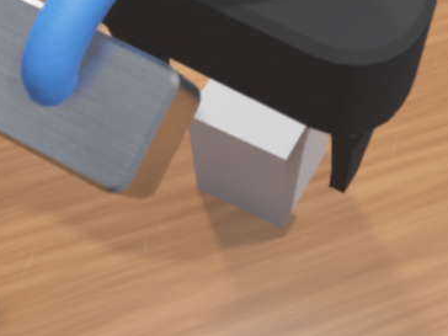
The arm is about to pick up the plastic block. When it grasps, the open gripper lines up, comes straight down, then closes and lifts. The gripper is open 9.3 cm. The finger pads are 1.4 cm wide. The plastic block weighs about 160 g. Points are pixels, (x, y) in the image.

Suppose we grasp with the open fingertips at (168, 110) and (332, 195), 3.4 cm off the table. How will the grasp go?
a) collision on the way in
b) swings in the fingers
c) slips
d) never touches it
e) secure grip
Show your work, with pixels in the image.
Way in: clear.
The fingers overlap it by 3.7 cm from their tips.
Width at the pads: 4.9 cm
Once gripped, the pads press on it head-on.
Weight: about 160 g
Center of mass: (262, 134), 1.1 cm horizontally from the middle of where it's gripped
The pads can hold that.
Answer: e
